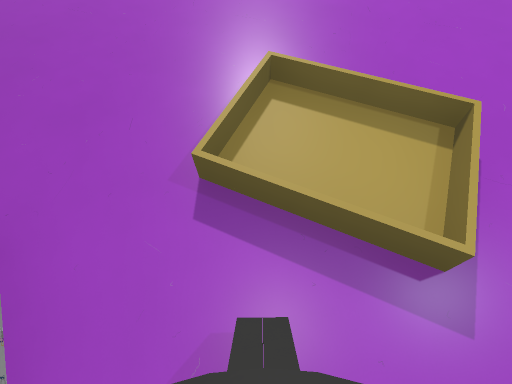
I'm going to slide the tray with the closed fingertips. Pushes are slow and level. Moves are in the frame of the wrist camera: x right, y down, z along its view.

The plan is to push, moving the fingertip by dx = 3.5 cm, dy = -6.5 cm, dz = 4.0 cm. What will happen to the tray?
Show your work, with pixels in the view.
The push goes from [262, 332] to [323, 181].
In the view, it goes mostly up.
The center of mass is at [337, 145]. Projected to the push's height, it's at [339, 138].
The push's line passes through the center of mass.
Pushing up, through the center of mass, slides it with almost no turn.
Answer: It slides along with almost no turn.

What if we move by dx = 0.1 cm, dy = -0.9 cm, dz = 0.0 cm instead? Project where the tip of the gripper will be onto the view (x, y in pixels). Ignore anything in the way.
[265, 311]

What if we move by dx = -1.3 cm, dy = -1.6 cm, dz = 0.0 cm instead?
[232, 294]
